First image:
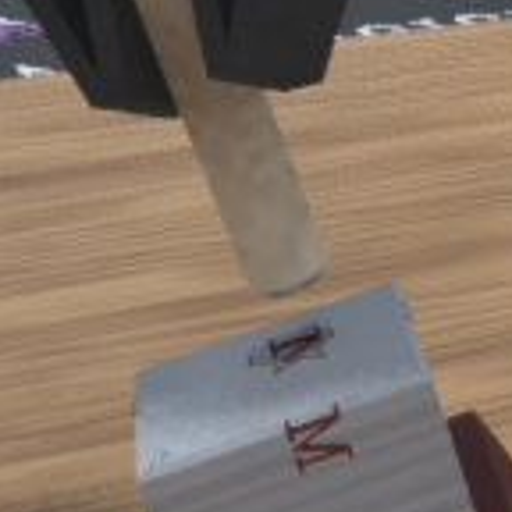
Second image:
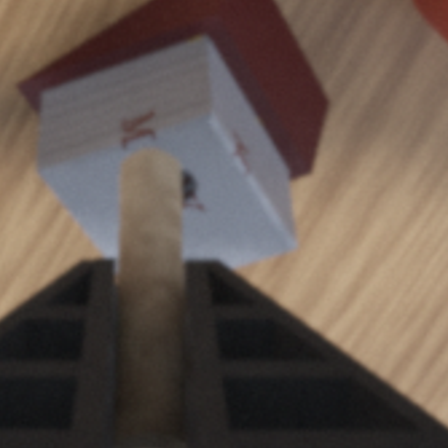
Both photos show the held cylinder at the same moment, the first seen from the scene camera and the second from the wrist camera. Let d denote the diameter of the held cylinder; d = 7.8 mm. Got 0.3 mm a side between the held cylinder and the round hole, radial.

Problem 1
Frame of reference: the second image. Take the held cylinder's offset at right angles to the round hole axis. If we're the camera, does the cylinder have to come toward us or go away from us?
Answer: away from us

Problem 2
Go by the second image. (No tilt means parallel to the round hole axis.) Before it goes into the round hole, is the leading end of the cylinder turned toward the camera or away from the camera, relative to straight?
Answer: toward

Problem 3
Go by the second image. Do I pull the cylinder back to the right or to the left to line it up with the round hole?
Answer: right
